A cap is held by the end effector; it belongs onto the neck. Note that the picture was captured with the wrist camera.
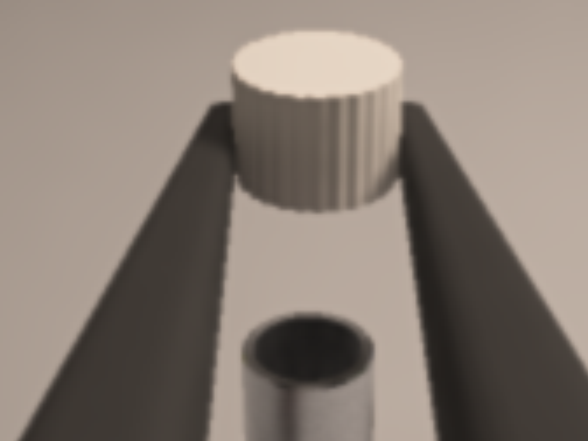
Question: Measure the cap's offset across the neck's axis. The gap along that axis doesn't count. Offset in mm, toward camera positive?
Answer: -19.4 mm
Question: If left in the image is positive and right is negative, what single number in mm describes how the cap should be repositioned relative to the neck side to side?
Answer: +1.3 mm
